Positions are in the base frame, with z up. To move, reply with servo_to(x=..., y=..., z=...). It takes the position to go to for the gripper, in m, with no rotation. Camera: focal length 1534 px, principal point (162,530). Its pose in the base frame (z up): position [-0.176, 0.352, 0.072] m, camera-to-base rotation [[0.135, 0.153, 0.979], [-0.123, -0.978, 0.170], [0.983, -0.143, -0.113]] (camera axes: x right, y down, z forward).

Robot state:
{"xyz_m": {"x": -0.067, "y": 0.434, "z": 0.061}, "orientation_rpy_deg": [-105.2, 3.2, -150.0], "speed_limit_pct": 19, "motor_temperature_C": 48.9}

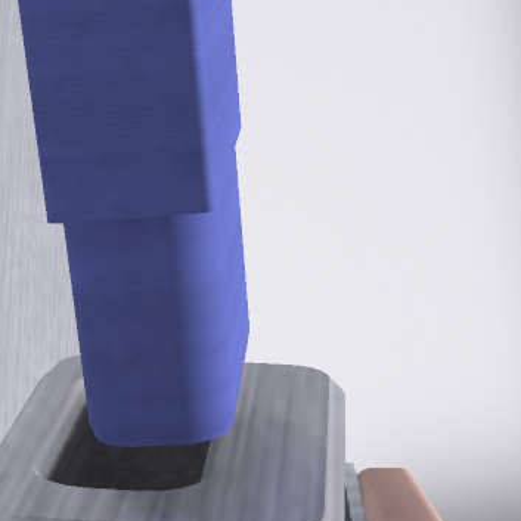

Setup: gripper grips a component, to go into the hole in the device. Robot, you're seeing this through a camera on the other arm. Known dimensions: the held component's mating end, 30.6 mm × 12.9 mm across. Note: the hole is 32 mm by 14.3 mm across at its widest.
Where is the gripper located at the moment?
{"x": -0.067, "y": 0.434, "z": 0.061}
